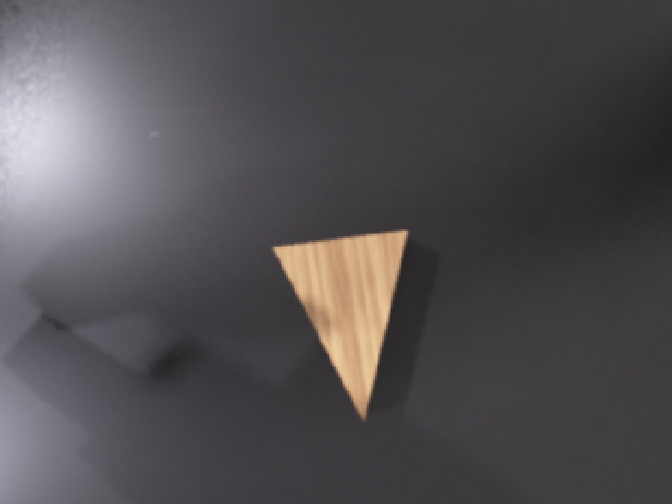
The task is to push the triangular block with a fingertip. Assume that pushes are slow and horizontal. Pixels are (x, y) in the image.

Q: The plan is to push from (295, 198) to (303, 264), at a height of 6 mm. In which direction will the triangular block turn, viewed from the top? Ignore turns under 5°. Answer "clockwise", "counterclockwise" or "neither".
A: counterclockwise
